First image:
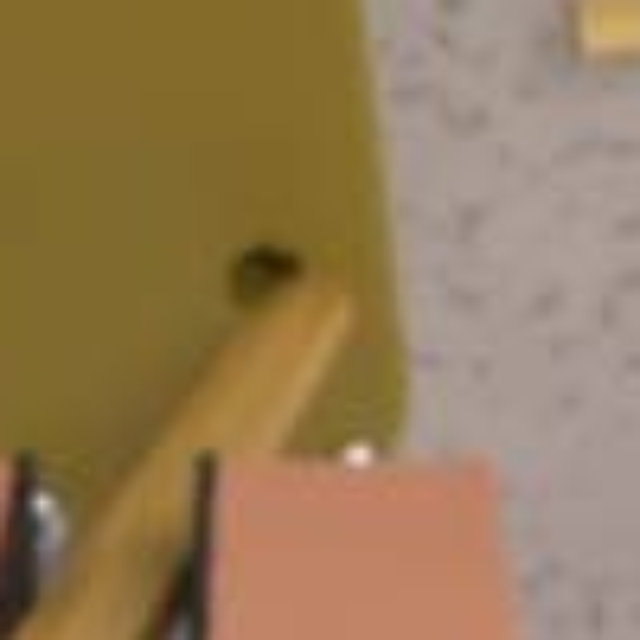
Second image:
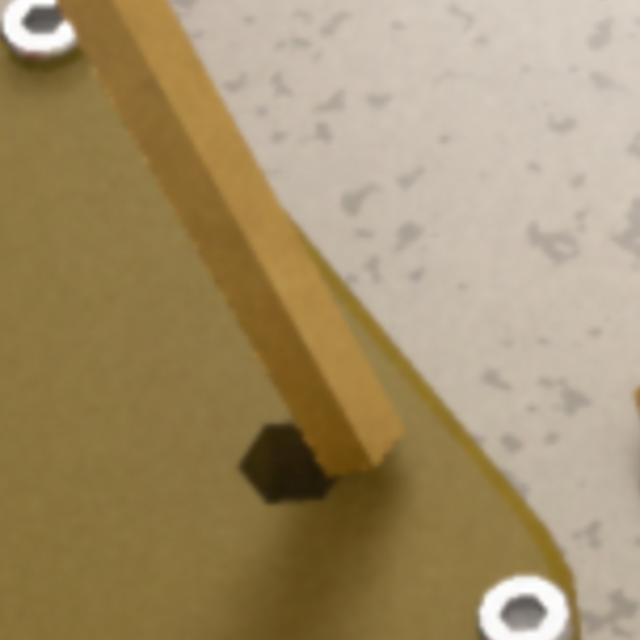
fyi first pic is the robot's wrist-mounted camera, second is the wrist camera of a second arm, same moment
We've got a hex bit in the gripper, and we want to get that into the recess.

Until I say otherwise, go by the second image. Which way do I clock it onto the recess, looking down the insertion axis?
Counterclockwise

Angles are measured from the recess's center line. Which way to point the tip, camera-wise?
Away from the camera.

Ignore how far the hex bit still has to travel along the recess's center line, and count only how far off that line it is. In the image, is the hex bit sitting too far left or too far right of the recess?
Right

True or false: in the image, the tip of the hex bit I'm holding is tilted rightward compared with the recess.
True
